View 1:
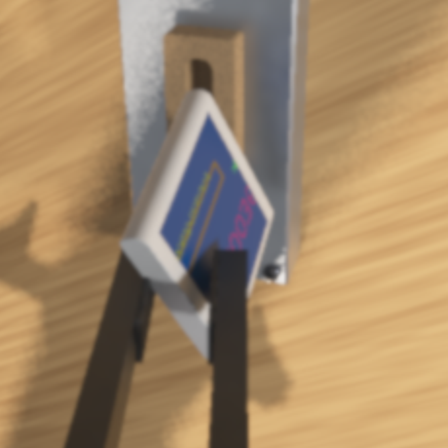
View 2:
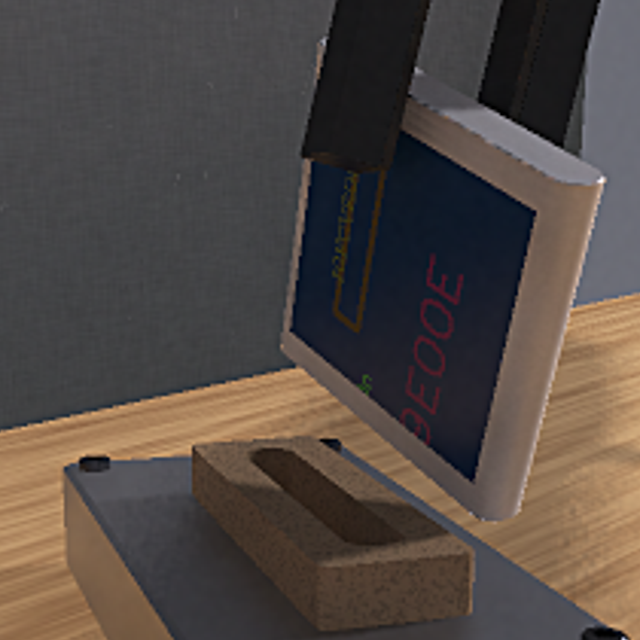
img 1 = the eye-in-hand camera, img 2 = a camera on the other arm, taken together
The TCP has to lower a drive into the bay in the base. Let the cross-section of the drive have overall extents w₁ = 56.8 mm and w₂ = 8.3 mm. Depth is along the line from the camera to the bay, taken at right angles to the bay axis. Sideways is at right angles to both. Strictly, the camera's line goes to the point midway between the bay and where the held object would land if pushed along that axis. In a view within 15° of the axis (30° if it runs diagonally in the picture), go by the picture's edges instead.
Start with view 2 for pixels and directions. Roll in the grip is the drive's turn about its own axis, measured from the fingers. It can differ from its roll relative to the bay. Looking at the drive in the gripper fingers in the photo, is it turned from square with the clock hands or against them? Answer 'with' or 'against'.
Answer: against
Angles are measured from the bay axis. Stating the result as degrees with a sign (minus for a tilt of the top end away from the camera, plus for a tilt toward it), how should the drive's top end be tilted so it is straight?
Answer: -19°
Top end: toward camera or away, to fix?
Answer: away
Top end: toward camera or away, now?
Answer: toward
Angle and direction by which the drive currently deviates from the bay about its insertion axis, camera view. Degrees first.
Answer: 17° counterclockwise
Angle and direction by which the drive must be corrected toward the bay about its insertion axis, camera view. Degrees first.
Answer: 17° clockwise
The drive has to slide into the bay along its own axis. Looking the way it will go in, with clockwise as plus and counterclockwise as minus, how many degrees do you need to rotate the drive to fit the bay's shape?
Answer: +17°
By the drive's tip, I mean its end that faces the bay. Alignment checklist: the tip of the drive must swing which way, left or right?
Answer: right
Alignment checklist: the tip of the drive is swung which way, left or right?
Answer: left
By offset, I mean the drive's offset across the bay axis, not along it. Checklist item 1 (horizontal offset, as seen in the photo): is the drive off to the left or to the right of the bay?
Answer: Right
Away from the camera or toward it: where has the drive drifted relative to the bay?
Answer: Away from it
